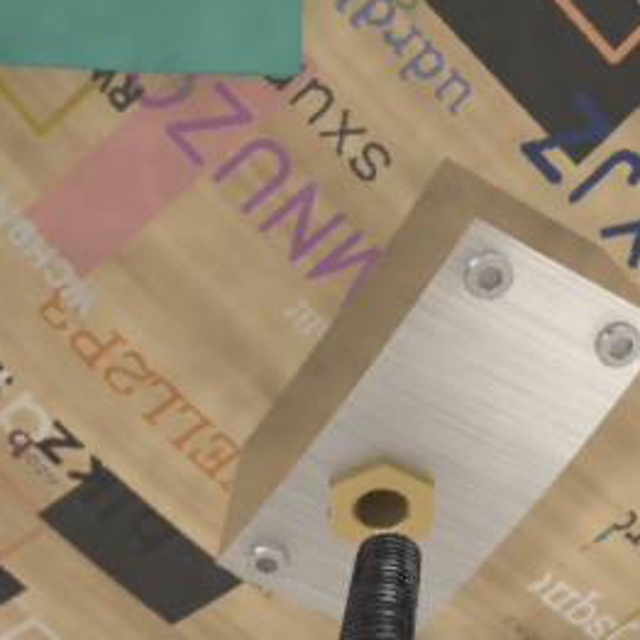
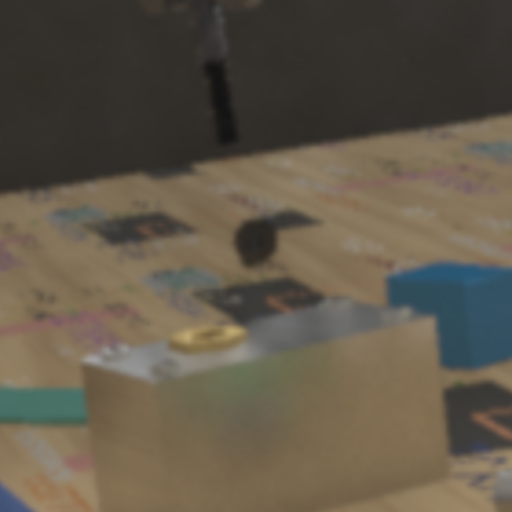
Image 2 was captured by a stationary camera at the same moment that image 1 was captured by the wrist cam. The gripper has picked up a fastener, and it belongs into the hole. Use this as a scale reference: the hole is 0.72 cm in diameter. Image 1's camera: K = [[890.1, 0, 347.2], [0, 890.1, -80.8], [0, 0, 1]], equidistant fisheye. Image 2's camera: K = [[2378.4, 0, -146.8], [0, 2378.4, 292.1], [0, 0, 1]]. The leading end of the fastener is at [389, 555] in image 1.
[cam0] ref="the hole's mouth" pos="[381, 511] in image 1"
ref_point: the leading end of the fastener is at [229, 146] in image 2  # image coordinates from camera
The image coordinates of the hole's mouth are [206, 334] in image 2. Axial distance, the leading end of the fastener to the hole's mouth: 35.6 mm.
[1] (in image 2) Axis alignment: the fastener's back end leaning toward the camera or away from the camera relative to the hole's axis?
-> away

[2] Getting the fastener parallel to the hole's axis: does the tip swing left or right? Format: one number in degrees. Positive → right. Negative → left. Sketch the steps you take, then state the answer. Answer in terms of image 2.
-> Tip at [229, 146]
20 mm back along its center line: [212, 52]
If it were straight, that would be at [218, 51]
The difference has a component of 5.9 px left
At about 4.86 px/mm, that's 5.9 / 4.86 = 1.2 mm
Its back end leans asin(1.2 / 20) = 3° that way, so its tip points right
Answer: -3

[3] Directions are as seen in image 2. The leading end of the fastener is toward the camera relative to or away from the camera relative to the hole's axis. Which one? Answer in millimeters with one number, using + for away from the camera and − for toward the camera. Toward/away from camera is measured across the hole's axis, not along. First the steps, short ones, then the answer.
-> Image 2: tip at [229, 146], hole at [206, 334]
Image 1: tip at [389, 555], hole at [381, 511]
Let g be the gap along the axis, d the offset away from image 2's camera, and s the offset to the right in image 2
s ≈ 9.1 mm
In image 2 it looks 38.5 mm out along the axis: 0.98 g + 0.2 d = 38.5
In image 1 it looks 4.4 mm out along the axis: 0.59 g - 0.73 d - 0.35 s = 4.4
Solving: g = 35.5 mm, d = 18.3 mm
Answer: 18.3

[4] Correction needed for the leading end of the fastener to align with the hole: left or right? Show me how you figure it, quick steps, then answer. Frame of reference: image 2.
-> Tip at [229, 146], hole at [206, 334]
Gap along the axis ≈ 35.6 mm
Pushed straight in, it lands at [248, 311]
Its miss has a component of 44.4 px right
Scale that way ≈ 4.86 px/mm
Offset = 44.4 / 4.86 = 9.1 mm
Answer: left
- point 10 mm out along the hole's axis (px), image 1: [384, 554]
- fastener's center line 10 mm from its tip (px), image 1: [379, 617]
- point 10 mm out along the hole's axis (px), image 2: [200, 286]
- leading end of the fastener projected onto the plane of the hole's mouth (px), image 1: [377, 386]
